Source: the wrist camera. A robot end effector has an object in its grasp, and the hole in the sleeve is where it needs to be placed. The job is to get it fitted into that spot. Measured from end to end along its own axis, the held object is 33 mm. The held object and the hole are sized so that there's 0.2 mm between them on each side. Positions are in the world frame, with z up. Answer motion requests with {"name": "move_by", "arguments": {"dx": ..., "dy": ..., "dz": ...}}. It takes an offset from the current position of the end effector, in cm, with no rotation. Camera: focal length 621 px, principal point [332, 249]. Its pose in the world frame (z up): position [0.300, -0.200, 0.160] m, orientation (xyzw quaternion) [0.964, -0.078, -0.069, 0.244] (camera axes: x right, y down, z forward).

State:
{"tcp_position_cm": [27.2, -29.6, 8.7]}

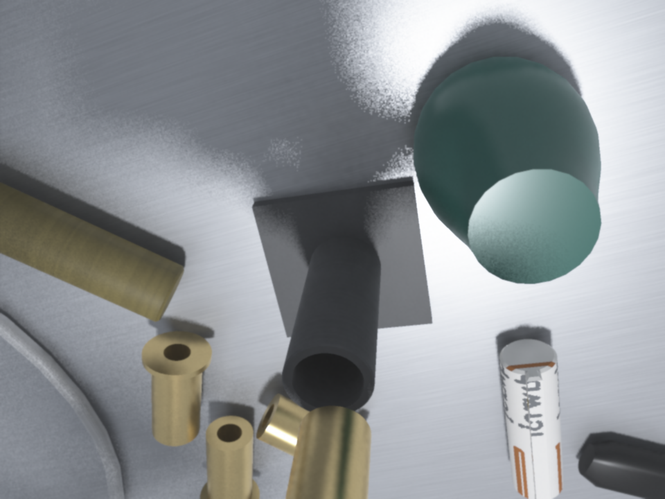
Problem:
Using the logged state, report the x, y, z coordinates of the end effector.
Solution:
[27.2, -29.6, 8.7]

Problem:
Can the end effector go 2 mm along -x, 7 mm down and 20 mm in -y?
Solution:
{"name": "move_by", "arguments": {"dx": -0.2, "dy": -2.0, "dz": -0.7}}
